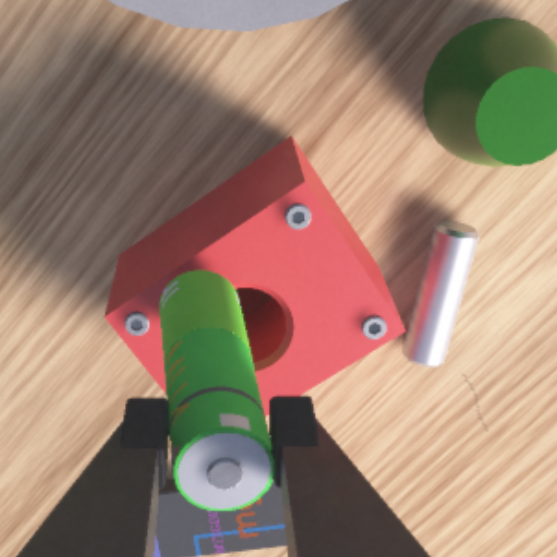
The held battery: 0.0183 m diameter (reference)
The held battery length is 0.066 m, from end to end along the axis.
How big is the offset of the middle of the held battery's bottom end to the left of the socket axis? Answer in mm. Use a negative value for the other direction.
11
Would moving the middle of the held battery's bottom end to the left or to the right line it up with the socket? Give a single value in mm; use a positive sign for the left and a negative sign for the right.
-11
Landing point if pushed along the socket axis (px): x=199, y=299
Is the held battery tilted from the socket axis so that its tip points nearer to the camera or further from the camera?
Nearer
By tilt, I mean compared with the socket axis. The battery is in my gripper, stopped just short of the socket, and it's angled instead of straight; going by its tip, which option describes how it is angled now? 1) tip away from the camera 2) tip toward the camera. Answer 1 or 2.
2
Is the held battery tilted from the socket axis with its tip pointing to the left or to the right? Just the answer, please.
Left
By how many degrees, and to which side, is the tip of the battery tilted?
4.4° to the left
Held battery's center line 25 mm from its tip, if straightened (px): x=197, y=350
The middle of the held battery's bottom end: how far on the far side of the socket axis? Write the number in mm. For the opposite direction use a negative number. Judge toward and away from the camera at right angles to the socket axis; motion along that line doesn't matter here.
-8
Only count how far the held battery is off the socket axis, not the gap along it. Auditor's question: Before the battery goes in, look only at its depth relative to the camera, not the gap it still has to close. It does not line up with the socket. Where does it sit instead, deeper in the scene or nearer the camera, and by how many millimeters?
Nearer the camera, 8 mm
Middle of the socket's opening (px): x=245, y=328
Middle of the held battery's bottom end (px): x=199, y=305
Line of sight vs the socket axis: 22.8 degrees
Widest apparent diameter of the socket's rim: 83 px
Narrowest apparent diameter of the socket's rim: 76 px
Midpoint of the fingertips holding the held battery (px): x=219, y=415
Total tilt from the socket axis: 7.0 degrees
